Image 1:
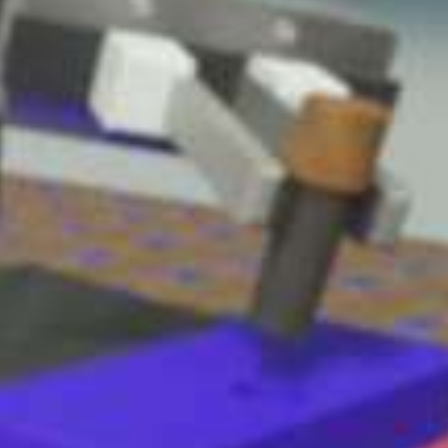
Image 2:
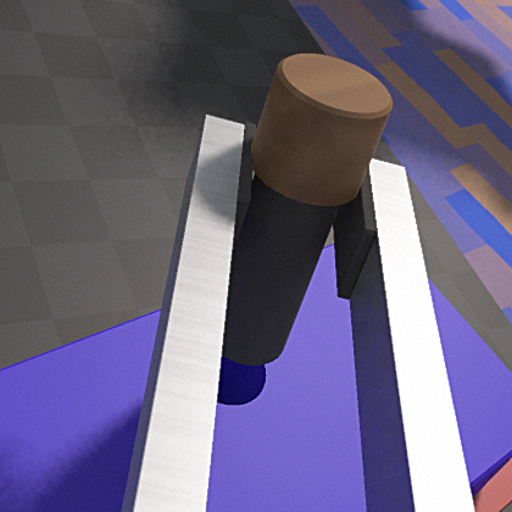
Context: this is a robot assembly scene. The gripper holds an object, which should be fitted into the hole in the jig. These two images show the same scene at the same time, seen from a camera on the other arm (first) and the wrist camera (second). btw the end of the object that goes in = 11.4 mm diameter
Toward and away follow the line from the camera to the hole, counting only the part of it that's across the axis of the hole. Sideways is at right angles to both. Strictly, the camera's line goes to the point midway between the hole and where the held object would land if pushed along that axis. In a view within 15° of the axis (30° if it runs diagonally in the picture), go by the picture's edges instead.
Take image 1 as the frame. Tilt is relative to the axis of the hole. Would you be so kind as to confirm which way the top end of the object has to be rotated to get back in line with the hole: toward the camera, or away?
Away
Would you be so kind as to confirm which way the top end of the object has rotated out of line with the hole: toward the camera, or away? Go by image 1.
Toward
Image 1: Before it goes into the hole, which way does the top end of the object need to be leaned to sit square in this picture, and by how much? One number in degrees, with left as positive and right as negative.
10°
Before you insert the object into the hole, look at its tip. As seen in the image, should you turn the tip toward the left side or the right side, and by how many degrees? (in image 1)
The right side, 10 degrees
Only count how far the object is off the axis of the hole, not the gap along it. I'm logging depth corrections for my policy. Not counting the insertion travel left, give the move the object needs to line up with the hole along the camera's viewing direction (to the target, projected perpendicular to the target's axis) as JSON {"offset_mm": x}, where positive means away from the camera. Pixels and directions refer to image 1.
{"offset_mm": -3.5}
